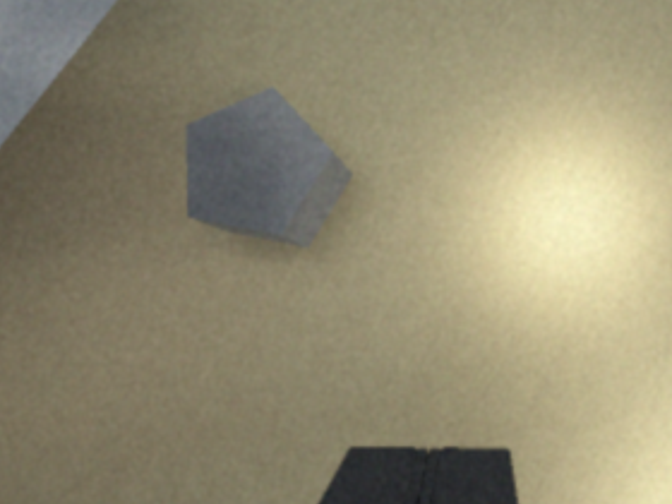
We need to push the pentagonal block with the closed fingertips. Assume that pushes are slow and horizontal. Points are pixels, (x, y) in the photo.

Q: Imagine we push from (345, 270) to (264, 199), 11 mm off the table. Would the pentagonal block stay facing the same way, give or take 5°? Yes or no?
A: No
